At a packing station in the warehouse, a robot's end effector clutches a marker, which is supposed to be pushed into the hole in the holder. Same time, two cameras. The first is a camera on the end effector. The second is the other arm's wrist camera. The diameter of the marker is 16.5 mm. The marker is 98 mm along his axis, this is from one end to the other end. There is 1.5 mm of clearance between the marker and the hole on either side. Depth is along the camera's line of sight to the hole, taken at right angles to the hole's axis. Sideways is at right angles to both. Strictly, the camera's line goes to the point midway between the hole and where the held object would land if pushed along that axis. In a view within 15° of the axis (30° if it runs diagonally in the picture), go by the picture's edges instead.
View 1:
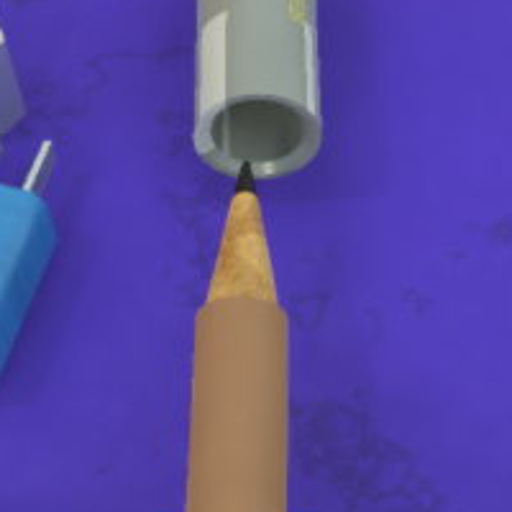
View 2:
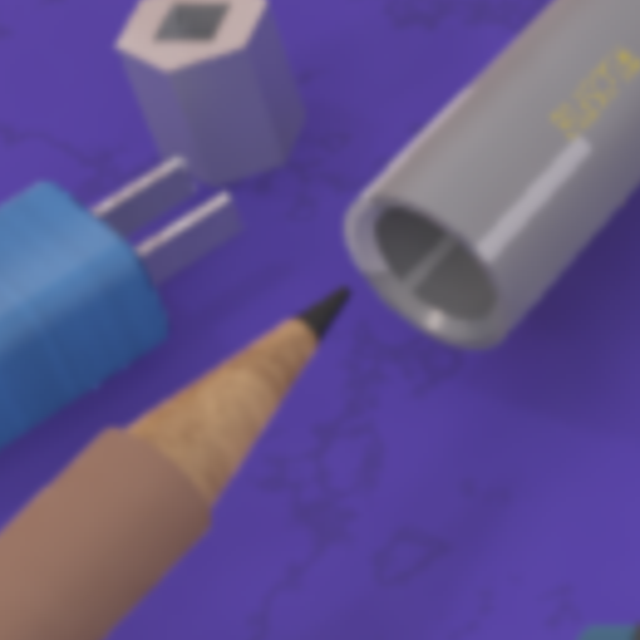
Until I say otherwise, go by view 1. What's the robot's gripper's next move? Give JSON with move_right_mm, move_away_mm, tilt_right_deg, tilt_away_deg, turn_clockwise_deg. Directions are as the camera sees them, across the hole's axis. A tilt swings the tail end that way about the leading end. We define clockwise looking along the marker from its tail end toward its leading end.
{"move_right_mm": 2.3, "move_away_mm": 6.5, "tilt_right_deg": 1, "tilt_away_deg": 0, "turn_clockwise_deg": 0}
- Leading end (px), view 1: (246, 163)
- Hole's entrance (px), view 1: (257, 139)
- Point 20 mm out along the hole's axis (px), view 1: (258, 218)
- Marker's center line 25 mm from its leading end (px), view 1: (243, 271)
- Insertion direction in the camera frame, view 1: [0.00, -0.89, 0.45]
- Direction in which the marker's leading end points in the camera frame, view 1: [0.03, -0.89, 0.45]
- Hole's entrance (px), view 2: (426, 273)
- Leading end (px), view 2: (347, 290)
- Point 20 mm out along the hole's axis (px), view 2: (332, 374)
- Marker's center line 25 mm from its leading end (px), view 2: (215, 422)
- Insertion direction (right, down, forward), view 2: [0.49, -0.66, 0.58]
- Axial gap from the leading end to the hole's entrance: 11.6 mm
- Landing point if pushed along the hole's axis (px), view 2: (402, 232)
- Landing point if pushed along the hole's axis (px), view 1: (246, 117)
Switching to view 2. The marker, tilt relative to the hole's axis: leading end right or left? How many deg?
1° right
